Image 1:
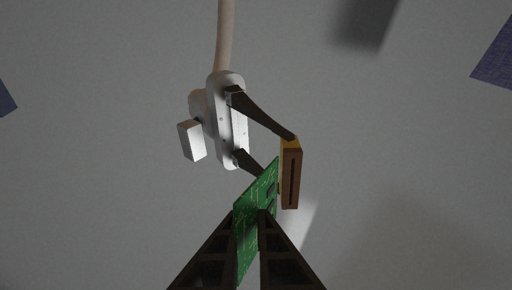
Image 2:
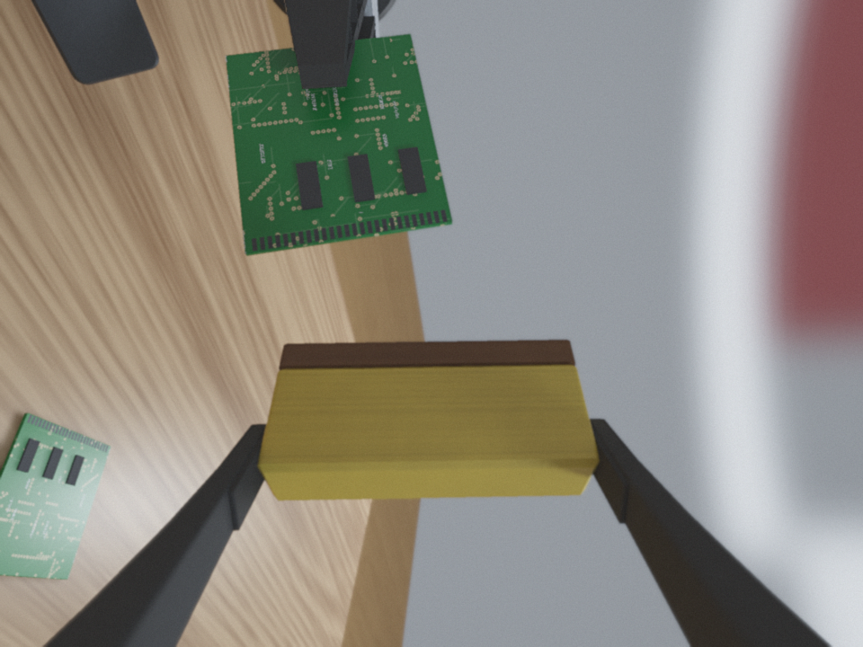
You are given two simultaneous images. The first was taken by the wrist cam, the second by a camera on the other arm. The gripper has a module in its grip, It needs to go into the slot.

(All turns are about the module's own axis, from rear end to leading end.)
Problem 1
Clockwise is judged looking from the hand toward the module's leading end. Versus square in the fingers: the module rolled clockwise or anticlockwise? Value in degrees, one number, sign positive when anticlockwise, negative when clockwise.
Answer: -2
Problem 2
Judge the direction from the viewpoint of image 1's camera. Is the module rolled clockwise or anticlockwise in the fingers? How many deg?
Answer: 2 degrees clockwise
